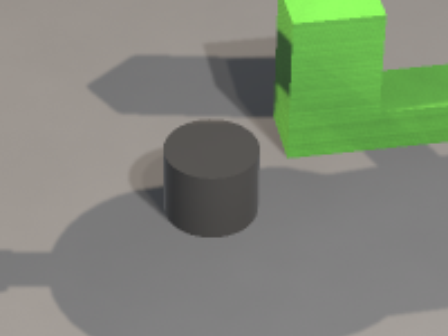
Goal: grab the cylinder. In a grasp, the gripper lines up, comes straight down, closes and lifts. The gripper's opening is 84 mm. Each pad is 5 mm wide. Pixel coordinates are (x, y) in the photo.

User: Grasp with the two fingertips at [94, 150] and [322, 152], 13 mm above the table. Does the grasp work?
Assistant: No
